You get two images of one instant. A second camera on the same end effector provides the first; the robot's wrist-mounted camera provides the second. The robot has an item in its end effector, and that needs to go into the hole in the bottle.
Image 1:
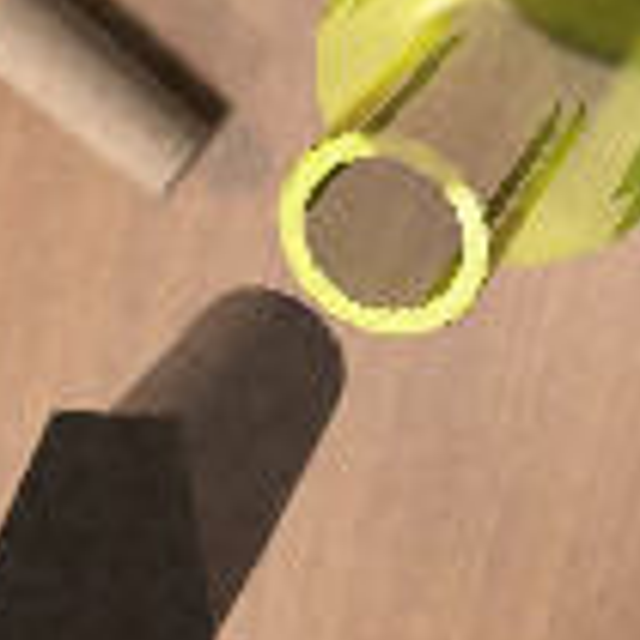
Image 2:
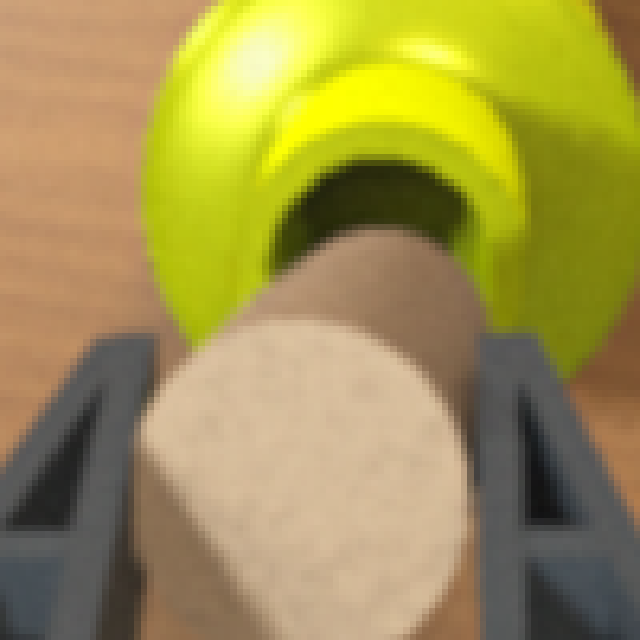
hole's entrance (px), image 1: (381, 234)
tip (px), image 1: (269, 358)
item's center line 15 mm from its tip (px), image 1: (207, 447)
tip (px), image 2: (382, 341)
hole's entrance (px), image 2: (380, 271)
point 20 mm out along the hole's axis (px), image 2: (371, 318)
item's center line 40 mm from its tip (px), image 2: (304, 483)
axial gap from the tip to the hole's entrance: 32.0 mm
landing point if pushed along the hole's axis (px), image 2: (394, 263)
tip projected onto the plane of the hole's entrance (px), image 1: (377, 223)

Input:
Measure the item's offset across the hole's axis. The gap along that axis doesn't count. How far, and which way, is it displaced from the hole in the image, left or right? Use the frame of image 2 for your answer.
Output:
1.2 mm right

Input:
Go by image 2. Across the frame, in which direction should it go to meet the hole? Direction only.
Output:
left

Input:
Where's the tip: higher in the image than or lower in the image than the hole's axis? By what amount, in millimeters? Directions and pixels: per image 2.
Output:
higher, 0.6 mm

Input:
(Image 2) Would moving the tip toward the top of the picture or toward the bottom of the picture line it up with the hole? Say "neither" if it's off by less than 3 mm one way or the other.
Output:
neither
